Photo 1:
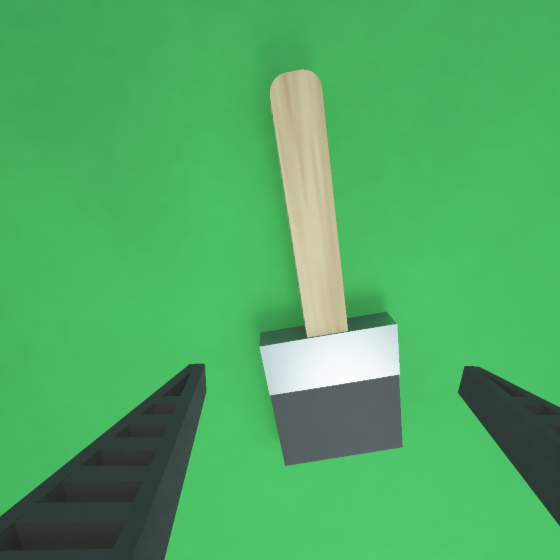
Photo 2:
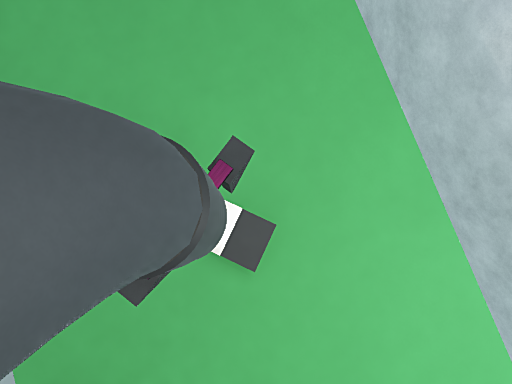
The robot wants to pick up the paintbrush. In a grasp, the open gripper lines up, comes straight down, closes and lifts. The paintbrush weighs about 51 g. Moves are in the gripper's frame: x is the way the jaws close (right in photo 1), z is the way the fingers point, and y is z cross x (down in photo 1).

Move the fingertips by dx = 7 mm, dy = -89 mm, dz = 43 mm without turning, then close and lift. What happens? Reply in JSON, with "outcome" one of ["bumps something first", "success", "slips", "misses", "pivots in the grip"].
{"outcome": "success"}

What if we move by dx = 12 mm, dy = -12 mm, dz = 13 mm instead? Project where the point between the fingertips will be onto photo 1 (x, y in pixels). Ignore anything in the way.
(365, 328)
